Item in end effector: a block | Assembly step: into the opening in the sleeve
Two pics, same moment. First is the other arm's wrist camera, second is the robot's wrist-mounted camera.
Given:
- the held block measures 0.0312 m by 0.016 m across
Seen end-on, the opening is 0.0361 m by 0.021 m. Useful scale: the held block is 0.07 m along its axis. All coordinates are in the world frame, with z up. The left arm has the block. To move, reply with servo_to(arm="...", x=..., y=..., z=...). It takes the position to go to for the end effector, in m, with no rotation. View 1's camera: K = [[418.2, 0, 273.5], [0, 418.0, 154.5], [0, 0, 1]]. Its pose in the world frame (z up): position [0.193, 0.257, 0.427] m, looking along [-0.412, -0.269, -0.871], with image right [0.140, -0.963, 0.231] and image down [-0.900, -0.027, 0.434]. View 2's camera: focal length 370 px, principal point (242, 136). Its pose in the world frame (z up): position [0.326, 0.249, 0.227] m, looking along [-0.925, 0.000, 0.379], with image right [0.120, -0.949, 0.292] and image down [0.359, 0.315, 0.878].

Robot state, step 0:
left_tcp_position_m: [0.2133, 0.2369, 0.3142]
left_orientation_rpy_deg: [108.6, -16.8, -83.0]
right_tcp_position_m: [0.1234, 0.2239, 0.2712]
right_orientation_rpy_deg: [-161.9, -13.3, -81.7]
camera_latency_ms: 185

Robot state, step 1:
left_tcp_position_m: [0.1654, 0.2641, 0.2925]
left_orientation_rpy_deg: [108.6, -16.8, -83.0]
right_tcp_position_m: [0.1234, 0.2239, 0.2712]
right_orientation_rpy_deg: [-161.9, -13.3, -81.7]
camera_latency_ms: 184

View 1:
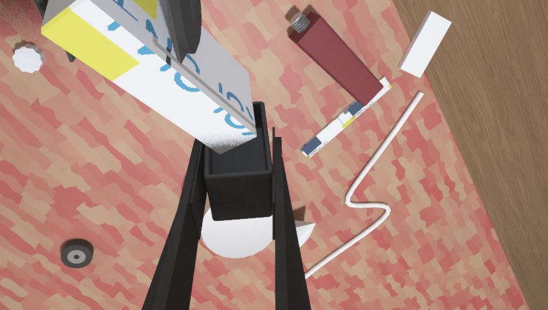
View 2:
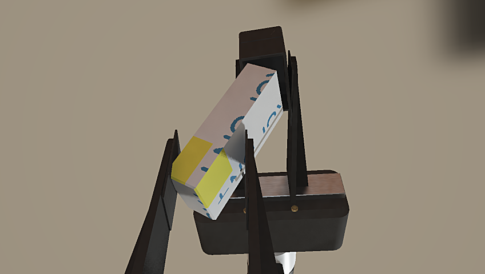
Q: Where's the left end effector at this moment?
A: [0.1654, 0.2641, 0.2925]
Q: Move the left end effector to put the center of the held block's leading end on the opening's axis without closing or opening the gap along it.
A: servo_to(arm="left", x=0.1635, y=0.2647, z=0.2969)
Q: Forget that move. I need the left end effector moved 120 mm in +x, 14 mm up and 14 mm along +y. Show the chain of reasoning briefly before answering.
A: Now at [0.1654, 0.2641, 0.2925]
Move by [0.1200, 0.0140, 0.0140]
x: 0.1654 + 0.1200 = 0.2854
y: 0.2641 + 0.0140 = 0.2781
z: 0.2925 + 0.0140 = 0.3065
=> servo_to(arm="left", x=0.2854, y=0.2781, z=0.3065)
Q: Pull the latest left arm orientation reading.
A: [108.6, -16.8, -83.0]
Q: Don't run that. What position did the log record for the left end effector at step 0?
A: [0.2133, 0.2369, 0.3142]
